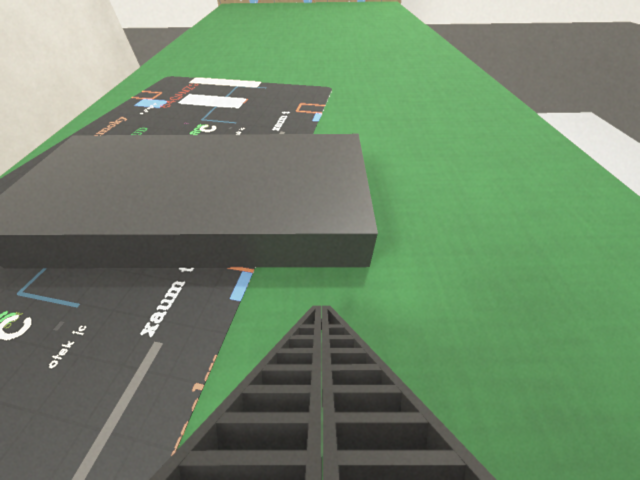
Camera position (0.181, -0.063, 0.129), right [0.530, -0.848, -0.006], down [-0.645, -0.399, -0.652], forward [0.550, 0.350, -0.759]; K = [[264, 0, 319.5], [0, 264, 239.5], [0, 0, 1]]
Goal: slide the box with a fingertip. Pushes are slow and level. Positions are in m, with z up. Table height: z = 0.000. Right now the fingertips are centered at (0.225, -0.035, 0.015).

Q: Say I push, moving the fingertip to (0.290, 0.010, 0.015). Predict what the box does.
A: It slides, and turns counterclockwise by about 15° (seen from above).
